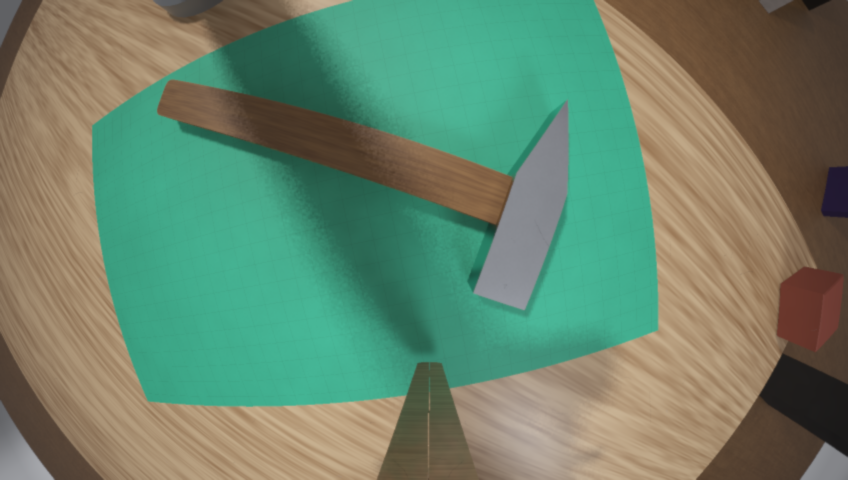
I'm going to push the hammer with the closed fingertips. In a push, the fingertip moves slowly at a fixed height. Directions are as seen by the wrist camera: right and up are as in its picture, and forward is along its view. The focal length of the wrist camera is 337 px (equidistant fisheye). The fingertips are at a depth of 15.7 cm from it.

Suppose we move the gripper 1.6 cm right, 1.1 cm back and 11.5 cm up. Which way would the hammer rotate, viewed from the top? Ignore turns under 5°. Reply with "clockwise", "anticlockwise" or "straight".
clockwise

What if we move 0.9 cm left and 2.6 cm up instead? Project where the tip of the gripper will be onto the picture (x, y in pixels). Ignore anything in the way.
(410, 313)

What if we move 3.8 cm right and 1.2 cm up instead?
(507, 340)

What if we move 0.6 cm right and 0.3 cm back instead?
(442, 367)

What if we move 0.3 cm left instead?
(423, 365)

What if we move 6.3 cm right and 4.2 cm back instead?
(585, 391)
